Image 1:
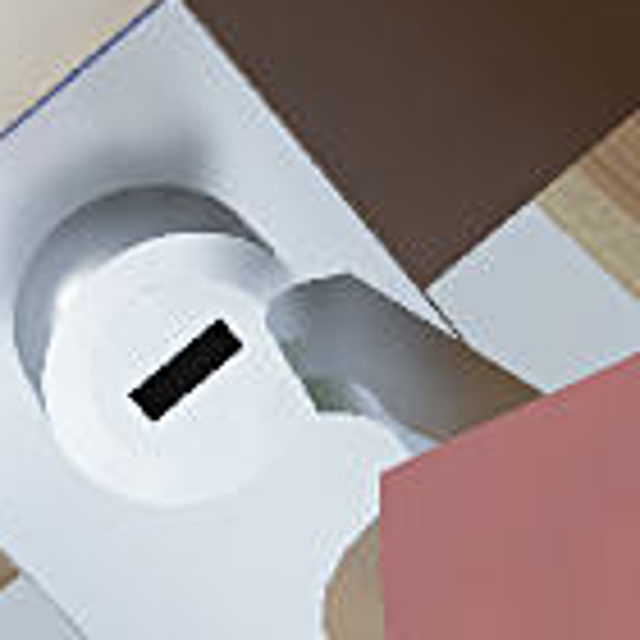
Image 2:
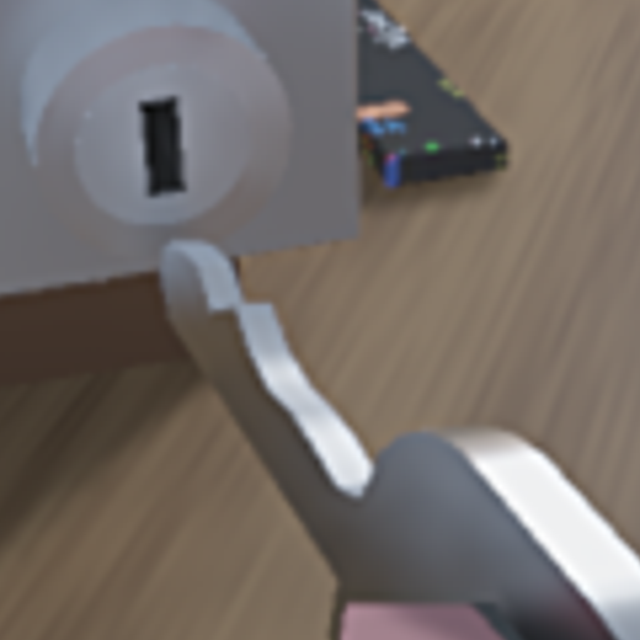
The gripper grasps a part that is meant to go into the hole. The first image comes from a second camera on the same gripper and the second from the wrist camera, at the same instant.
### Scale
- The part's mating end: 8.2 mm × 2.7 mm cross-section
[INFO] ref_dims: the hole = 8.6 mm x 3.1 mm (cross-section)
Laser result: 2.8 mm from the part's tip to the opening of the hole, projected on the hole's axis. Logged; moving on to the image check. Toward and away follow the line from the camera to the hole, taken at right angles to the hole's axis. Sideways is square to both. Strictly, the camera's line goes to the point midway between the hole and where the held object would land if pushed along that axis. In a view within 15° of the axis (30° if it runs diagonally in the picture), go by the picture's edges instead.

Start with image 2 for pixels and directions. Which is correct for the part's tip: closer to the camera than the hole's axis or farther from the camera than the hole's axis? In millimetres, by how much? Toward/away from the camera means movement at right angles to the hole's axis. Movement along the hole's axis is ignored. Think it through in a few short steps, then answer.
Image 2: leading end at (178, 256), hole at (162, 147)
Image 1: leading end at (292, 308), hole at (186, 370)
Let g be the gap along the axis, d the offset away from image 2's camera, and s the offset to the right in image 2
s ≈ -2.4 mm
In image 2 it looks 8.5 mm out along the axis: 0.47 g + 0.88 d + 0.02 s = 8.5
In image 1 it looks 0.7 mm out along the axis: 0.52 g - 0.33 d - 0.79 s = 0.7
Solving: g = 2.9 mm, d = 8.2 mm
Answer: 8.2 mm farther
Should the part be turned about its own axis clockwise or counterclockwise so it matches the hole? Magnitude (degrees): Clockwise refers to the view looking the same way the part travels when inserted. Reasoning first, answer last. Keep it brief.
Across its leading end, its midline runs from (162, 257) to (193, 254)
Matched to the hole, that would run from (162, 260) to (193, 252)
So it's rolled about 11° clockwise
Answer: 11° counterclockwise
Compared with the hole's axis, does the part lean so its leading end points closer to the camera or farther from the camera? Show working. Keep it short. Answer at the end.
If it were straight, the part would be seen about 32° from end-on
It's seen about 40° from end-on
Its rear end leans 40 - 32 = 8° farther from the camera, so its leading end points closer to the camera
Answer: Closer
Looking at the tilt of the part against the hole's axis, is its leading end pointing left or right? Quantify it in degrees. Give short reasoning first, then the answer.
Leading end at (178, 256)
30 mm back along its center line: (353, 505)
If it were straight, that would be at (279, 493)
The difference has a component of 62.7 px right
At about 16.2 px/mm, that's 62.7 / 16.2 = 3.9 mm
Its rear end leans asin(3.9 / 30) = 7° that way, so its leading end points left
Answer: 7° left
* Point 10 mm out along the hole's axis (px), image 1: (233, 438)
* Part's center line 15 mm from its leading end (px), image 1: (374, 369)
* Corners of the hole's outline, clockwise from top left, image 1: (126, 394), (219, 316), (245, 346), (153, 424)
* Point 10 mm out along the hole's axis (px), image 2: (189, 204)
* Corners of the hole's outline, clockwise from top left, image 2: (139, 101), (178, 95), (185, 191), (147, 197)
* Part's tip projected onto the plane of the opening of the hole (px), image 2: (171, 239)
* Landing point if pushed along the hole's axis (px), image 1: (278, 292)
